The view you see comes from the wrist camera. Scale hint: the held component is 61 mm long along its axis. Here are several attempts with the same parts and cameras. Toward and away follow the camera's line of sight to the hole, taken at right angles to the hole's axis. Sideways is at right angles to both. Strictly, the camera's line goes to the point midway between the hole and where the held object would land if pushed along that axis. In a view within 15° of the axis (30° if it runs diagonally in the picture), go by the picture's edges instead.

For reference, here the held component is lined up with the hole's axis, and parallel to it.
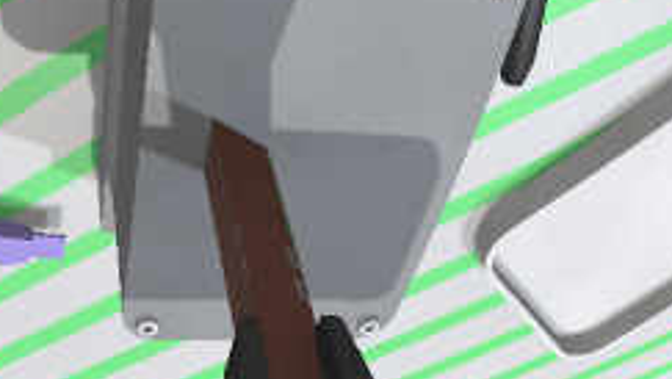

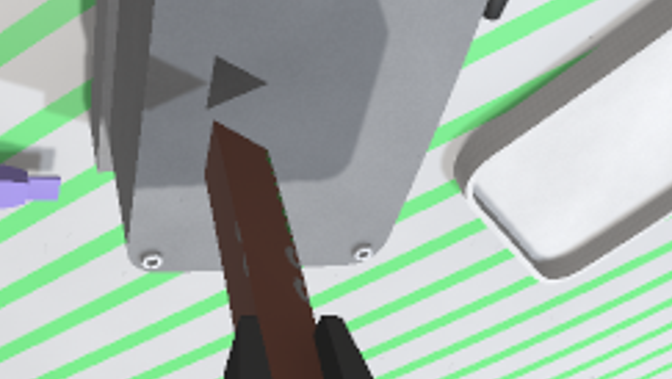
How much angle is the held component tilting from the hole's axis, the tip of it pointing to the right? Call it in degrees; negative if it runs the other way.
+2
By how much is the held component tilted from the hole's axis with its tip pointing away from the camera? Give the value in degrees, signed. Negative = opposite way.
+5
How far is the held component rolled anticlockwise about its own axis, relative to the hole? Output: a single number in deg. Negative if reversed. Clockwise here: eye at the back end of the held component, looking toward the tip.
0
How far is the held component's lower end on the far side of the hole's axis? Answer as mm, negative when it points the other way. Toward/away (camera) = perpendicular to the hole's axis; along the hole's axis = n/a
+2.9
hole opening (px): (230, 83)
